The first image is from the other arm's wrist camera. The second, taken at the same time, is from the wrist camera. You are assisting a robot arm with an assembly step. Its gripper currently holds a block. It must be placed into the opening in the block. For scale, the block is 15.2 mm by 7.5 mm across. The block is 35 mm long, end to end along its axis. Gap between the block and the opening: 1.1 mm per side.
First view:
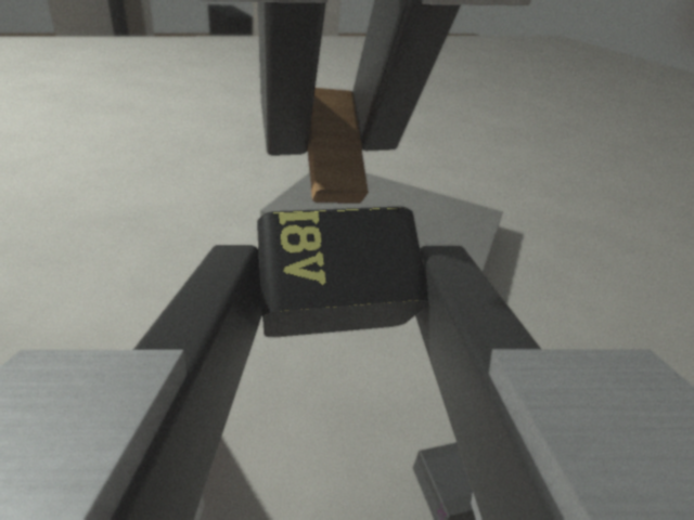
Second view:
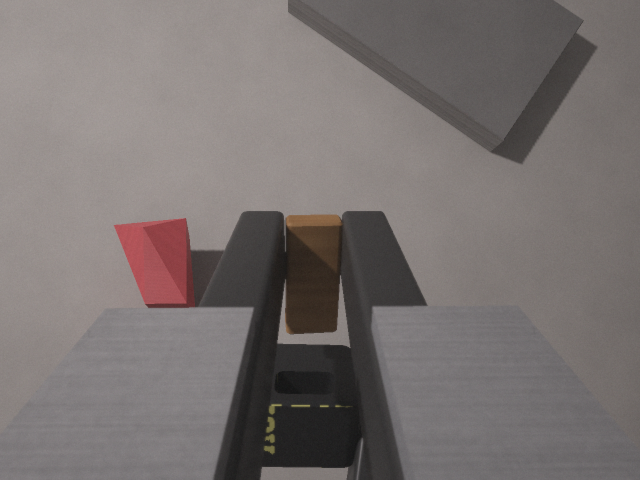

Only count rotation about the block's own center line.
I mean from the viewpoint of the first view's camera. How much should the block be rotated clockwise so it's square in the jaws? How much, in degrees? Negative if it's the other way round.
-7
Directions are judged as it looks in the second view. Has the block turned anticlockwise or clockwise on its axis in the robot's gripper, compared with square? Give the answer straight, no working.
Anticlockwise
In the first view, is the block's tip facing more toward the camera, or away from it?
Toward
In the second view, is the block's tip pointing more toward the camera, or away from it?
Away
